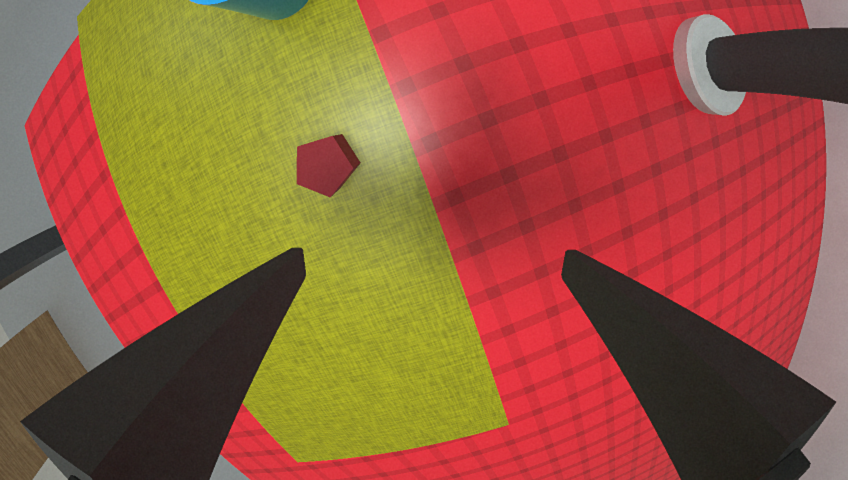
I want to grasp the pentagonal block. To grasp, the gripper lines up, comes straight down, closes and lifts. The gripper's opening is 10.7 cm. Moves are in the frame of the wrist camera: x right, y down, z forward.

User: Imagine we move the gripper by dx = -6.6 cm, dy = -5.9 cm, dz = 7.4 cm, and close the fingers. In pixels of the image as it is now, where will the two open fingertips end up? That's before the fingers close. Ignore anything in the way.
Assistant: [255, 166] and [411, 161]

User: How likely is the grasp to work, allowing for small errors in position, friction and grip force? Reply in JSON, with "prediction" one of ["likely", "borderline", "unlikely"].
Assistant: {"prediction": "likely"}
